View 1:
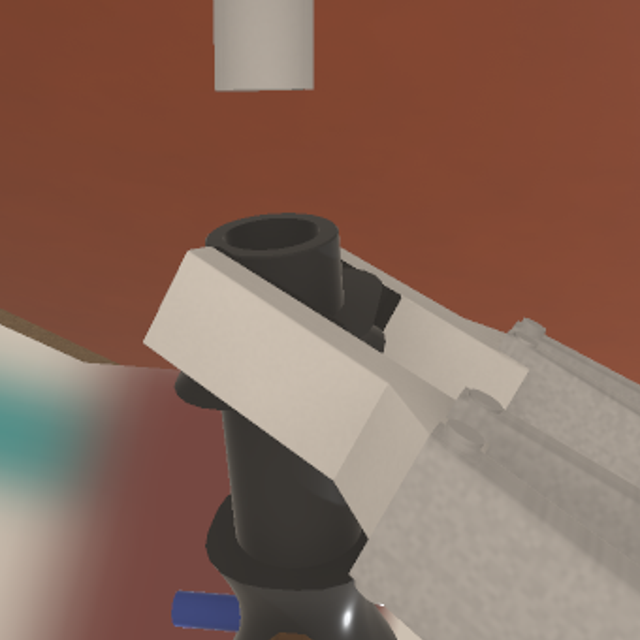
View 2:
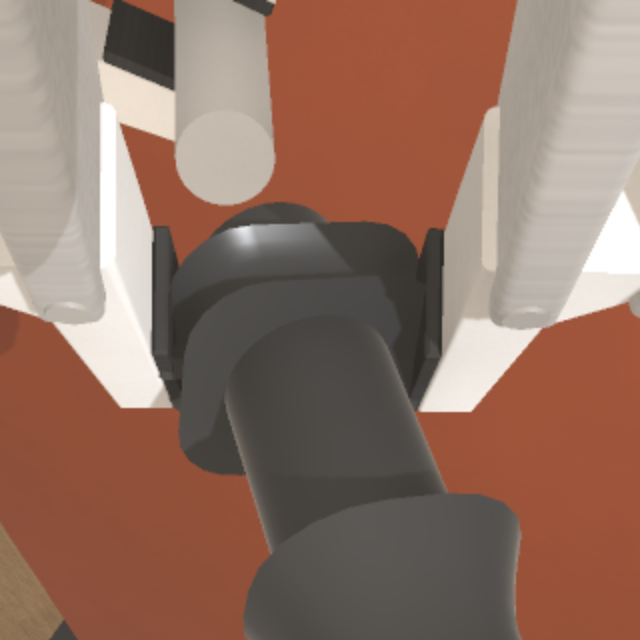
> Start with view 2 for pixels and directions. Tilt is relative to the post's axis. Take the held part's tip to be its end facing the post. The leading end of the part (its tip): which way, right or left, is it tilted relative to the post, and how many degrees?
Left, 11°
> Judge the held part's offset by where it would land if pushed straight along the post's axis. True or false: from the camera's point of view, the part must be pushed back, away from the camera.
False
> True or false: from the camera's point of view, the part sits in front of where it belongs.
False
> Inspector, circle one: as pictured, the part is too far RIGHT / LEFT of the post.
Right
